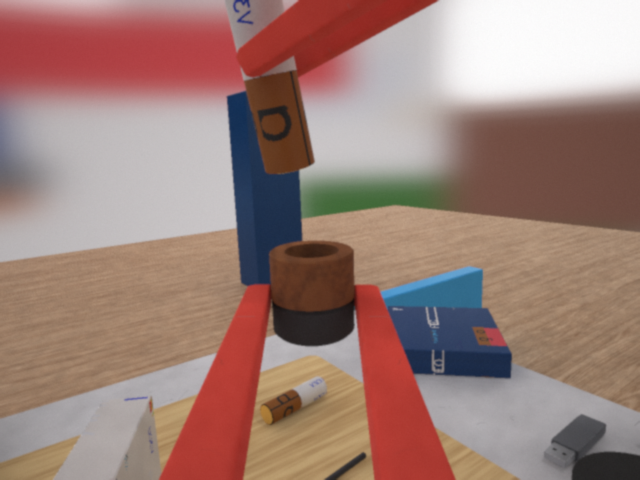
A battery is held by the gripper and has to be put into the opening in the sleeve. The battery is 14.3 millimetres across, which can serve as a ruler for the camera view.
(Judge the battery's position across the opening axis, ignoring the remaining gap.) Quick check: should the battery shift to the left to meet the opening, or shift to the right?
It should shift to the right.
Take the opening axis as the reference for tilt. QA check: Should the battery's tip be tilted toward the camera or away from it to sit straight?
The tip should be tilted 6° toward the camera.
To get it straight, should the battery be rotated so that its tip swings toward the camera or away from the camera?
Toward the camera
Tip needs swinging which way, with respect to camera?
Toward the camera.
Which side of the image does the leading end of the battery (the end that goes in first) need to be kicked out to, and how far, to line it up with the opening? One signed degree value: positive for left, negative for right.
10°
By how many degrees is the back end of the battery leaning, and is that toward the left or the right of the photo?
10°, toward the left.
